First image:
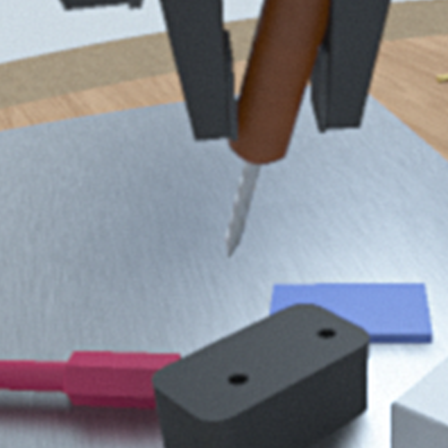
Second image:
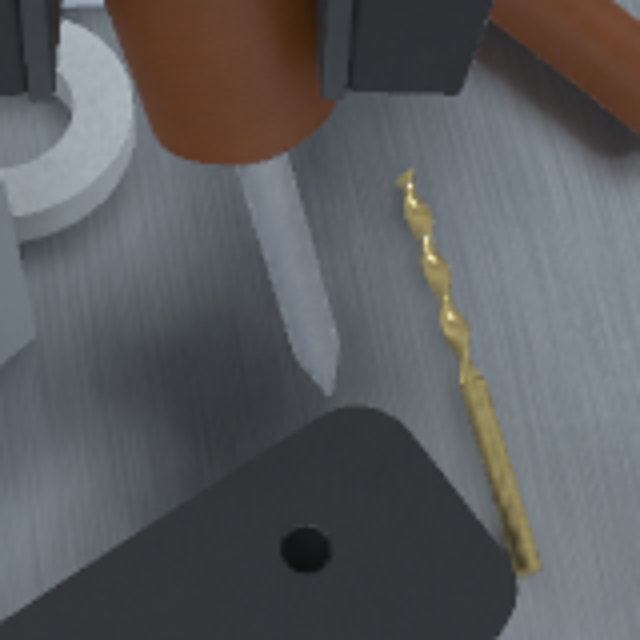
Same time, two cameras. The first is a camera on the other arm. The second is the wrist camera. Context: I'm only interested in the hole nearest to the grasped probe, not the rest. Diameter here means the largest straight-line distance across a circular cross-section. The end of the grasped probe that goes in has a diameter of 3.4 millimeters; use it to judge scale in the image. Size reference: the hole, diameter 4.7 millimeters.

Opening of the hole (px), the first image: [237, 379]
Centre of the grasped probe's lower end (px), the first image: [228, 257]
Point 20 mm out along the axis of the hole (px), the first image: [230, 304]
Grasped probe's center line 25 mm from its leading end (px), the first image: [252, 163]
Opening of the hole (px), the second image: [306, 548]
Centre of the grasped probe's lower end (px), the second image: [329, 393]
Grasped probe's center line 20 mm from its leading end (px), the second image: [275, 205]
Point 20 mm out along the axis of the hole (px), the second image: [322, 470]
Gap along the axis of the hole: 32.4 mm
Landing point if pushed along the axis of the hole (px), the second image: [301, 535]
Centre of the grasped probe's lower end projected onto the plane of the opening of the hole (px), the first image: [240, 382]
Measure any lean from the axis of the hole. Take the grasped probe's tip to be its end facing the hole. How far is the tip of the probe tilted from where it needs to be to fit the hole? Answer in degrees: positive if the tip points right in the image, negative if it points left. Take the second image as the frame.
+17°
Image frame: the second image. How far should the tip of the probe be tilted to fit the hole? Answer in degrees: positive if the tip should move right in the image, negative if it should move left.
-17°
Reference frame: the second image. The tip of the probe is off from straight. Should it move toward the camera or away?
away
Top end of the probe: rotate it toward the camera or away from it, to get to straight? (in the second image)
Toward
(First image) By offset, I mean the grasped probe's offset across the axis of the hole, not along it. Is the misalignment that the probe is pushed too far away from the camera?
No
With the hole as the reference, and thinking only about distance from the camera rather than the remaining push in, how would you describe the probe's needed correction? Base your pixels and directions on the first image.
Further from the camera
